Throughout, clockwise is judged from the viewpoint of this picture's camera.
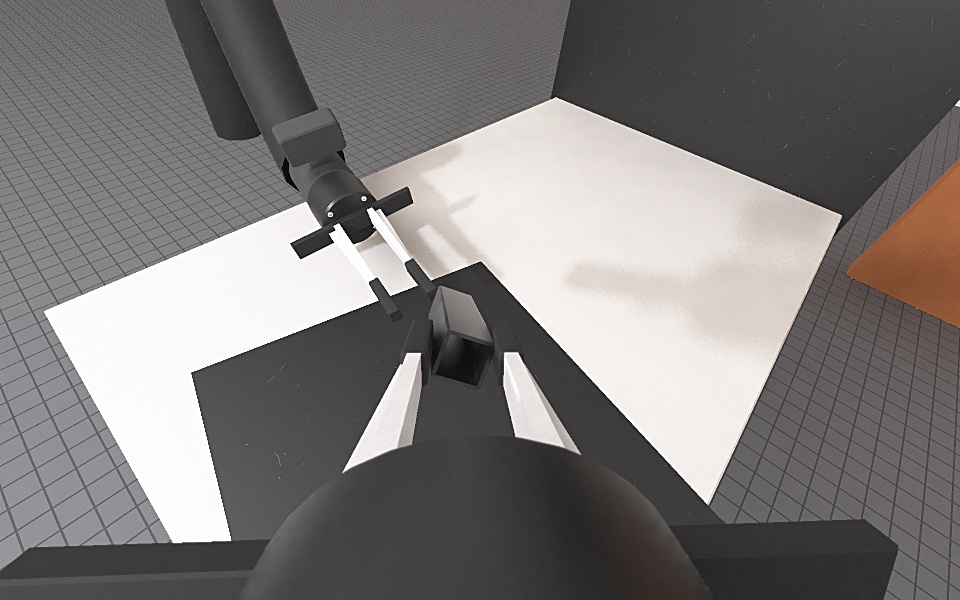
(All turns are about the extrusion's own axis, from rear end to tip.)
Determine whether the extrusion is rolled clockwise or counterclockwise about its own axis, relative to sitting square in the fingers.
clockwise

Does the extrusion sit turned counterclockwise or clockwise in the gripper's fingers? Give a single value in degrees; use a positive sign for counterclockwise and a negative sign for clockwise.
-20
